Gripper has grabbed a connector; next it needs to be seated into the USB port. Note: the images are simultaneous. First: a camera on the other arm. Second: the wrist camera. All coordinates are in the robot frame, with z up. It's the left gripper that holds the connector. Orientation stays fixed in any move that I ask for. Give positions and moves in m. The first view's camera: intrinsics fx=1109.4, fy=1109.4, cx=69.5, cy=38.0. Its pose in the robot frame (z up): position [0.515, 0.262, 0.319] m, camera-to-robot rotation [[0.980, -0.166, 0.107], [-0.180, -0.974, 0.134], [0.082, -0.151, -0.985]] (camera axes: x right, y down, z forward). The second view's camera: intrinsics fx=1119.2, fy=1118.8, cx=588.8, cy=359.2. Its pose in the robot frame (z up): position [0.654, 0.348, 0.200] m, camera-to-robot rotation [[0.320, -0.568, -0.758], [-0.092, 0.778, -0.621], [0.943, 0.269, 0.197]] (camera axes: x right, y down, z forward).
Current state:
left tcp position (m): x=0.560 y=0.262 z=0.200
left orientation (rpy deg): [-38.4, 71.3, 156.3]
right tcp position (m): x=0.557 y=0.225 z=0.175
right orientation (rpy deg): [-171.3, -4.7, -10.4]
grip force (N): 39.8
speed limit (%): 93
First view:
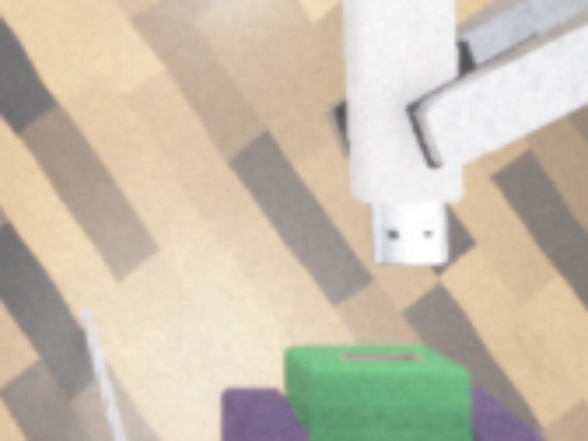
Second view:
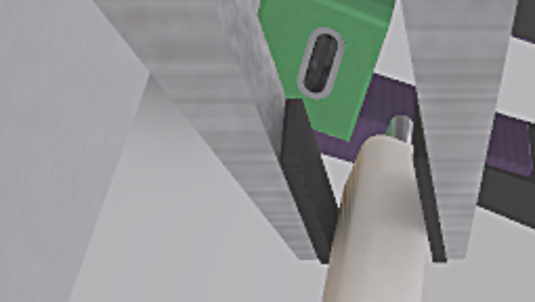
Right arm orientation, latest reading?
[-171.3, -4.7, -10.4]

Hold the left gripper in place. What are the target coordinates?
x=0.560 y=0.262 z=0.200
